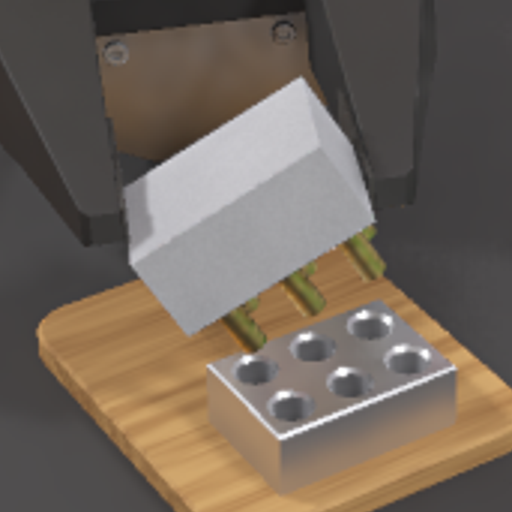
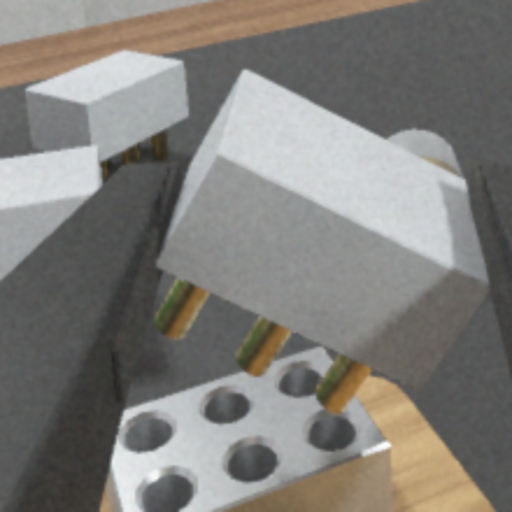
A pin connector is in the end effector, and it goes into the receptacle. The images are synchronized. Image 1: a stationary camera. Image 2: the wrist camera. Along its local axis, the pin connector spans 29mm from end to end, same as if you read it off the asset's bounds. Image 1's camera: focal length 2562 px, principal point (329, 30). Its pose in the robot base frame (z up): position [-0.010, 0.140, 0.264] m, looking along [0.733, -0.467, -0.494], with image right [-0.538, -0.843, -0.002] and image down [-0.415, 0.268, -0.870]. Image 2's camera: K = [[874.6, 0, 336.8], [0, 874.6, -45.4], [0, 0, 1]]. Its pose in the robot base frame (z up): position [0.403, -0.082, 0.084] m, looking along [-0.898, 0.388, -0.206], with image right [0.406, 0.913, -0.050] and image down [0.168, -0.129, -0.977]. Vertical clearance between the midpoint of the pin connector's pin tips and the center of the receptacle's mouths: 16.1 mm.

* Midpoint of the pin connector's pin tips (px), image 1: (310, 289)
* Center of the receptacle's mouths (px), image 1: (331, 364)
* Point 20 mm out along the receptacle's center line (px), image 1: (331, 270)
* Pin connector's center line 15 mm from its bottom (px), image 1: (263, 228)
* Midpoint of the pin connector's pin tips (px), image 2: (256, 331)
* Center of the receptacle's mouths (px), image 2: (239, 430)
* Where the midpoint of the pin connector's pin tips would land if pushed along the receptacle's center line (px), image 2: (264, 431)
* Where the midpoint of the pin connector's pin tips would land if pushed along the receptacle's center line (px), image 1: (310, 365)
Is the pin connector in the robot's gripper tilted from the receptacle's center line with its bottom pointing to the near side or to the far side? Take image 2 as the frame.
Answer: Far side
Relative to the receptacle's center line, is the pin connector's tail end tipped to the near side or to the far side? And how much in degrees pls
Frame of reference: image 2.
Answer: 10° to the near side
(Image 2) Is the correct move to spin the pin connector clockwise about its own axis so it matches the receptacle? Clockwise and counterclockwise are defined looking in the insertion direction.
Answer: No
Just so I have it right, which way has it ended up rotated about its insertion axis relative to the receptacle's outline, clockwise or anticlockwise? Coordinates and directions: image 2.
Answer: Clockwise
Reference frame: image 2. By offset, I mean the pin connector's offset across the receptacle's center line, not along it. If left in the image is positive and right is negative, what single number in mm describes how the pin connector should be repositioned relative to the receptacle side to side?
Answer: +3.5 mm
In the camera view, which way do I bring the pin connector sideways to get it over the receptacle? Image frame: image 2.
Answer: To the left
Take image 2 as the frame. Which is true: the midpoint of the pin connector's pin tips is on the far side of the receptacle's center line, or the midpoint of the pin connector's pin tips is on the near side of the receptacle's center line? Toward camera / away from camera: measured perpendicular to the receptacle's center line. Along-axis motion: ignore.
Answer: Near side
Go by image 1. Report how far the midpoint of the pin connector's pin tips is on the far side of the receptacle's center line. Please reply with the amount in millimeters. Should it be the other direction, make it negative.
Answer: -0.1
